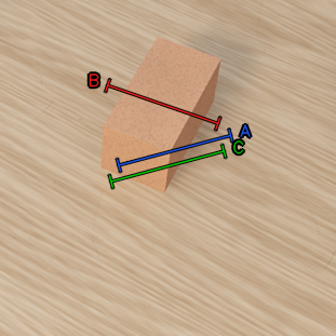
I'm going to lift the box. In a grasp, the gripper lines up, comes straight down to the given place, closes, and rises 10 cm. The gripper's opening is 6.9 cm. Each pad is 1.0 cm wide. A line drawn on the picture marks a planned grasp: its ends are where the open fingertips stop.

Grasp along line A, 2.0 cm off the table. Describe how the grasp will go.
It slips out as the fingers close.
